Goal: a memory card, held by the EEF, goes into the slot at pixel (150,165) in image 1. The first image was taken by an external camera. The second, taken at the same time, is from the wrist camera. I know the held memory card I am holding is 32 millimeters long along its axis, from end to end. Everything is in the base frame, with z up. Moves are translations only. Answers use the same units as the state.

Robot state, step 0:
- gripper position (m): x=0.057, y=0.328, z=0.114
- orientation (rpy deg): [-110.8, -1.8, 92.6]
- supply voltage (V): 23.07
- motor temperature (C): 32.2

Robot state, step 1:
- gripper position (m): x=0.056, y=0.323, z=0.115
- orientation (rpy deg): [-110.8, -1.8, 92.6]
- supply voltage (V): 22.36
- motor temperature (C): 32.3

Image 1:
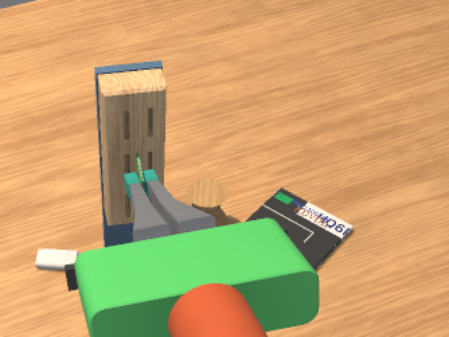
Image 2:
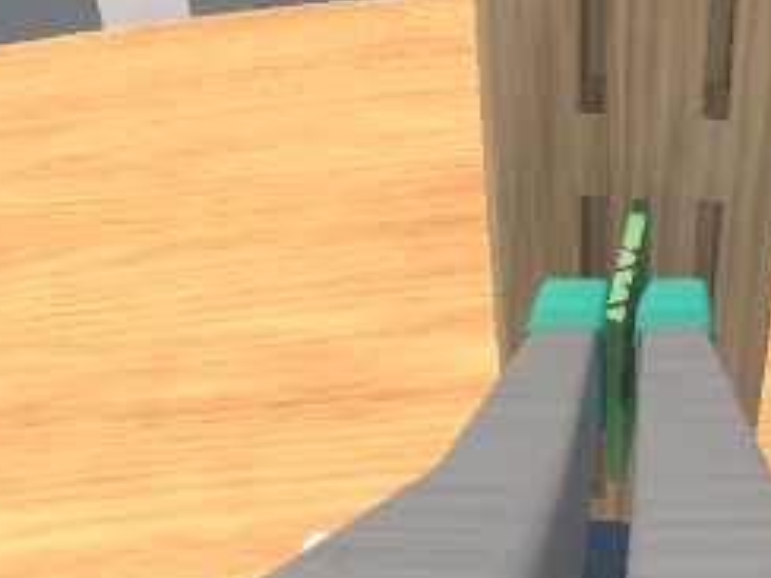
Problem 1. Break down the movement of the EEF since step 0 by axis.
x=-0.001, y=-0.005, z=0.001

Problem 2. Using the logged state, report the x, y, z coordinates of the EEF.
x=0.056, y=0.323, z=0.115

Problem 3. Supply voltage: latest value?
22.36 V
